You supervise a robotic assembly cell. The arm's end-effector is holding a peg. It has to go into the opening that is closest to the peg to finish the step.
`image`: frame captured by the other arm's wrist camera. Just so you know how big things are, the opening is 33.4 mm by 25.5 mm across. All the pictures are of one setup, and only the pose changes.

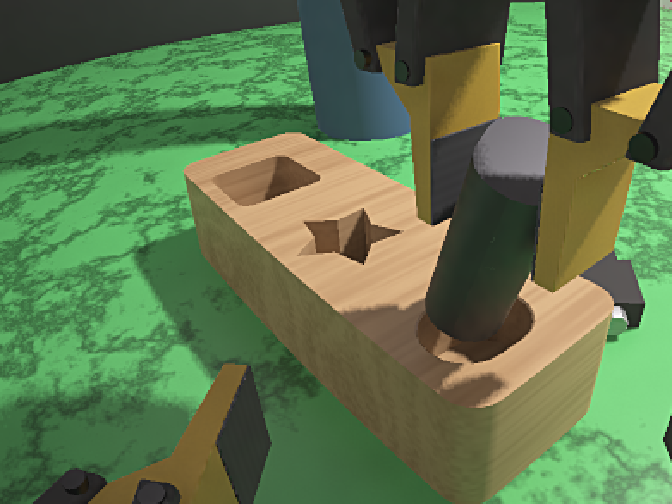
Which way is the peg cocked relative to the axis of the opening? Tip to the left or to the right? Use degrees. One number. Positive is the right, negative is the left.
-13
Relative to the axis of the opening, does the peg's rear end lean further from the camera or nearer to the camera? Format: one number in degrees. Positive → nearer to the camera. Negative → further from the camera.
15
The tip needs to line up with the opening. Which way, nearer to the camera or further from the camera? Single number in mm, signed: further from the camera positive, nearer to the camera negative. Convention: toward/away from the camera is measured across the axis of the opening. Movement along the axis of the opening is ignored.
-1
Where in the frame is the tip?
(470, 295)
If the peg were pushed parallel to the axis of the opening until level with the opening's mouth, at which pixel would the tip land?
(469, 318)

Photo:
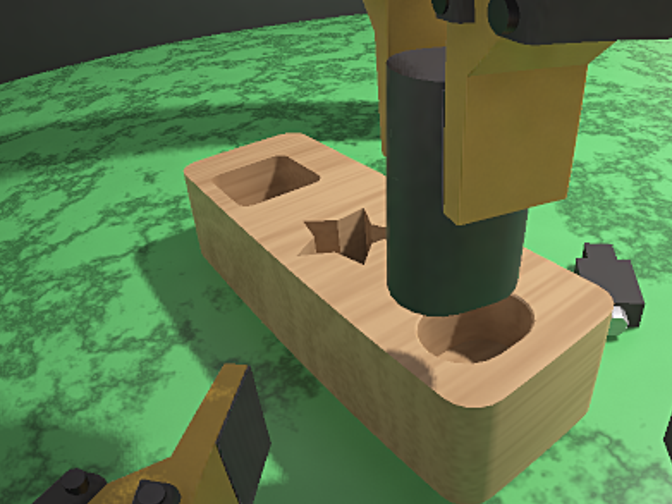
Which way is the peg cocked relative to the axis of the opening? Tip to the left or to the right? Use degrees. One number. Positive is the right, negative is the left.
-2
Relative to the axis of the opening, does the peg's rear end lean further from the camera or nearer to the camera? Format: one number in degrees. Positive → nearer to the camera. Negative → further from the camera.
2
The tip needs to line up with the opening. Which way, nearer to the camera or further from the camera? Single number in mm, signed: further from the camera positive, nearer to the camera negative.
17
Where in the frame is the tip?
(453, 279)
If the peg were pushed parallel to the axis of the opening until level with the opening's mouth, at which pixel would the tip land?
(451, 365)

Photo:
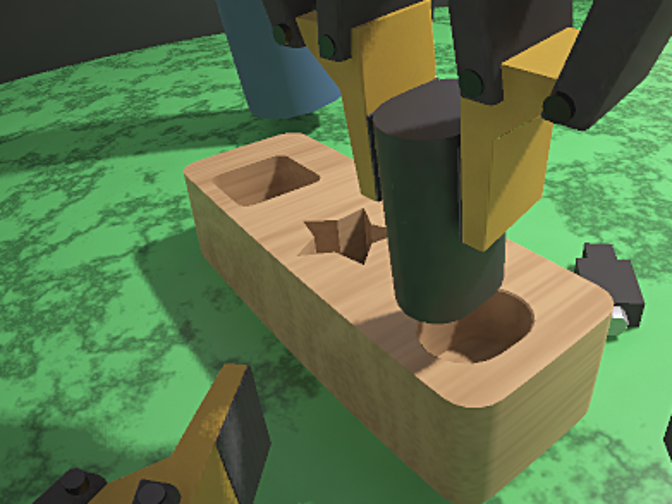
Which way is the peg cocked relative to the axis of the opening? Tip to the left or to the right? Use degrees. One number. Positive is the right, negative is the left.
2
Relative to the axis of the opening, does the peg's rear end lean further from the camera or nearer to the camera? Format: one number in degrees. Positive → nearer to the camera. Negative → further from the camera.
8
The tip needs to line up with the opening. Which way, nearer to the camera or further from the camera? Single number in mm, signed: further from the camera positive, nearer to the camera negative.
4
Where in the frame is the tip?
(450, 282)
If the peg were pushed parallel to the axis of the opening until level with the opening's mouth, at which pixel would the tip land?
(449, 330)
